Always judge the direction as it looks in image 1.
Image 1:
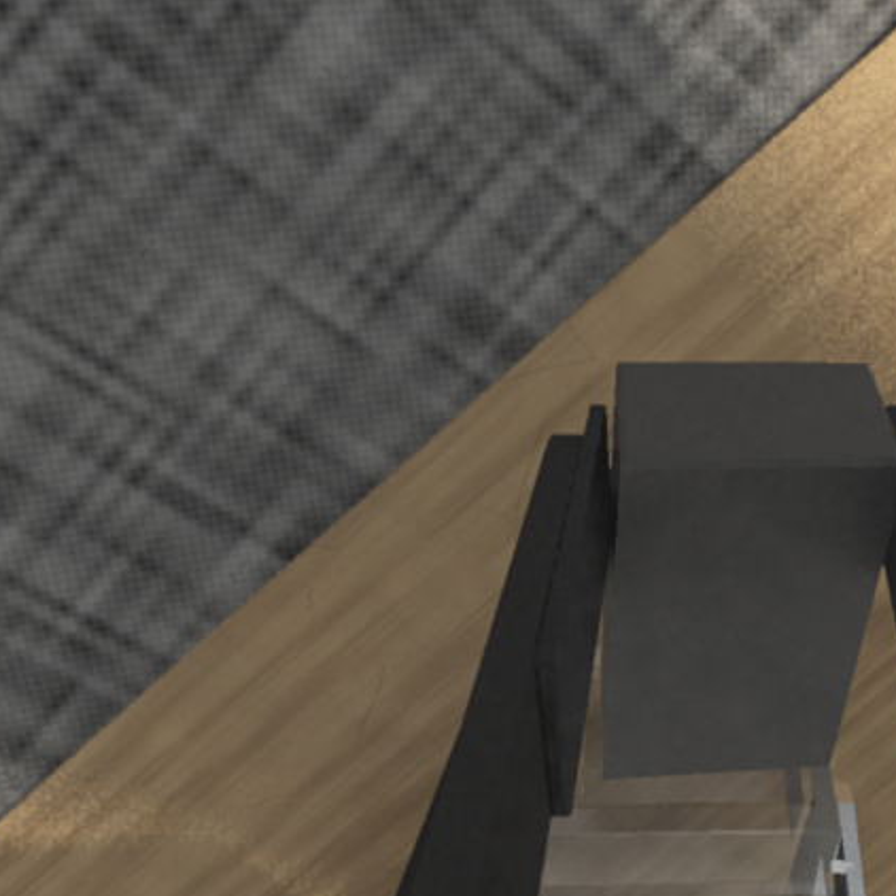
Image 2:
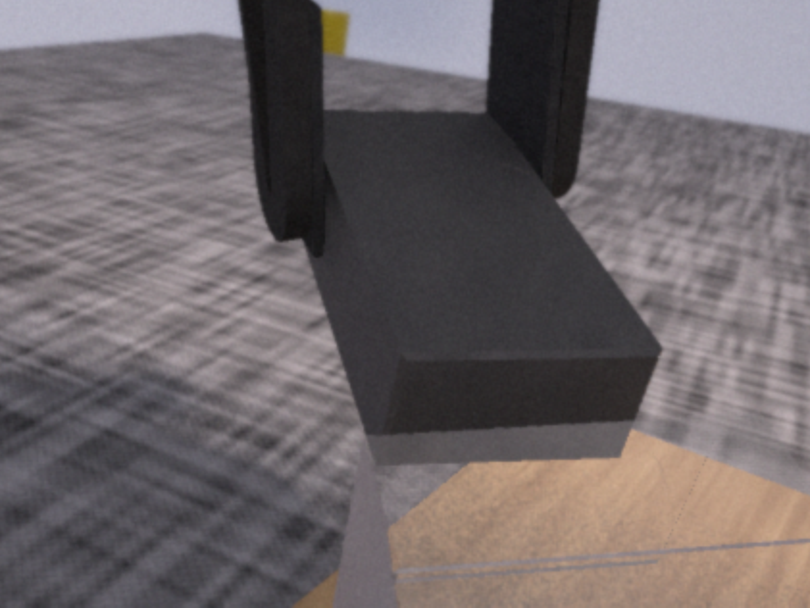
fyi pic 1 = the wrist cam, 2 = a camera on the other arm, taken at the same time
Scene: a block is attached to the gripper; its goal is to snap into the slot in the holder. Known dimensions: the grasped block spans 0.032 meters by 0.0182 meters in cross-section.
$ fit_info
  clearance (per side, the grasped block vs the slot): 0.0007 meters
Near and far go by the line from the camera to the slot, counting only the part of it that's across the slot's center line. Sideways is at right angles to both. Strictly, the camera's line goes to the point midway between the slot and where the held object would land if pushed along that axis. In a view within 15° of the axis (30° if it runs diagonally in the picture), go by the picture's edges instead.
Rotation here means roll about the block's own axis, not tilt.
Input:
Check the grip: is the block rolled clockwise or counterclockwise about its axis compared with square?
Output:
Counterclockwise
